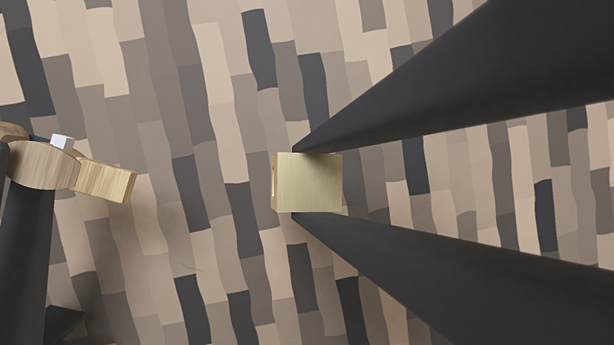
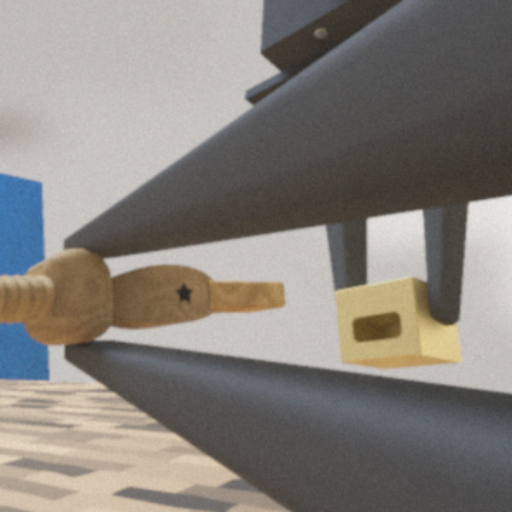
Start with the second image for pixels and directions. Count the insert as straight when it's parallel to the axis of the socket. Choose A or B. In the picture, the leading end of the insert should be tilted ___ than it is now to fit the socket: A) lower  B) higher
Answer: A
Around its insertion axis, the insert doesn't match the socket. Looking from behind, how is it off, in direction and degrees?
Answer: Clockwise by 4°
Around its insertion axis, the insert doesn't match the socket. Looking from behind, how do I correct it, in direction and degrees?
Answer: Counter-clockwise by 4°
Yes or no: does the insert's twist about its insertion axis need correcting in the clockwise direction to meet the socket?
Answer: No
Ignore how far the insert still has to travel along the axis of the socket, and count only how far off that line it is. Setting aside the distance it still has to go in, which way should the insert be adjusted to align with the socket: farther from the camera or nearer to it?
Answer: Farther
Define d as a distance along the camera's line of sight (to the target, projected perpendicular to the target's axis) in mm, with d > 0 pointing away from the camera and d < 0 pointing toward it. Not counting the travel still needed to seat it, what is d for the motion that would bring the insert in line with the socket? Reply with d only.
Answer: 2.4
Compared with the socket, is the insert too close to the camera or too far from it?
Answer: Too close
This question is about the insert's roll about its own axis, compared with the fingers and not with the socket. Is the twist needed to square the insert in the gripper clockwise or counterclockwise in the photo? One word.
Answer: clockwise
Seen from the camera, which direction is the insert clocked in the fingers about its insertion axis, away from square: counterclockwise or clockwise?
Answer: counterclockwise
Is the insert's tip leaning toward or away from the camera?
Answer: It's leaning toward the camera.
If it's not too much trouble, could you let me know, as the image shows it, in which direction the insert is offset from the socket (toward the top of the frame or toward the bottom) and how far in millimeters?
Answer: Toward the top of the frame, 1.1 mm
